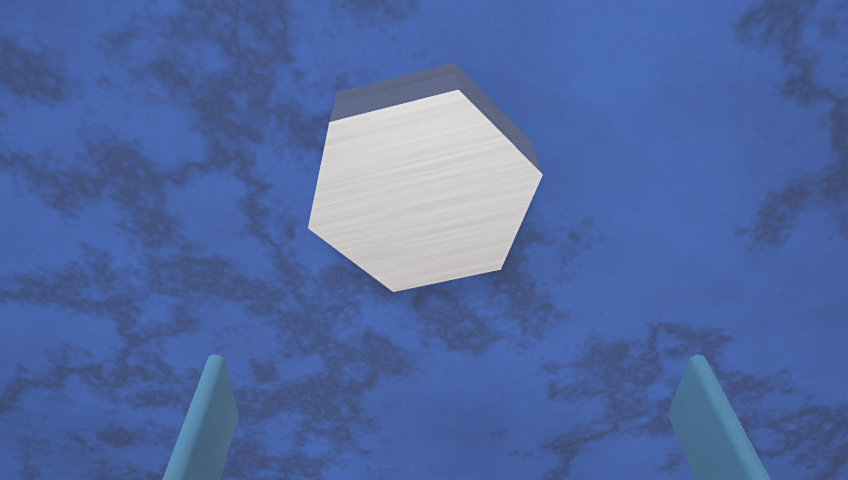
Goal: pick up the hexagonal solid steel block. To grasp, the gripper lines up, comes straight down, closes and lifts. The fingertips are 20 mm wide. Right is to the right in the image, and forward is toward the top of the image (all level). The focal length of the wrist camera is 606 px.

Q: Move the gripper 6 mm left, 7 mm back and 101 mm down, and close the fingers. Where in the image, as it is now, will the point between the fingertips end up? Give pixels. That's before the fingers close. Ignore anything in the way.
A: (422, 180)

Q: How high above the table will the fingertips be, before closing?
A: 14 mm

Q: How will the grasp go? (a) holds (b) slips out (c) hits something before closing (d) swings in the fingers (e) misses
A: a

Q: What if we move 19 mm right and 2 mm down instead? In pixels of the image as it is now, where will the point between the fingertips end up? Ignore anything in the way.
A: (544, 376)

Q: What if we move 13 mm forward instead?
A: (458, 341)

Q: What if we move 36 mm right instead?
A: (624, 382)

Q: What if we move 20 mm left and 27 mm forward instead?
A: (356, 289)

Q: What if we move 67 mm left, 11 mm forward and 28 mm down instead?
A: (173, 265)

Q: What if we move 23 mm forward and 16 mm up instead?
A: (466, 365)
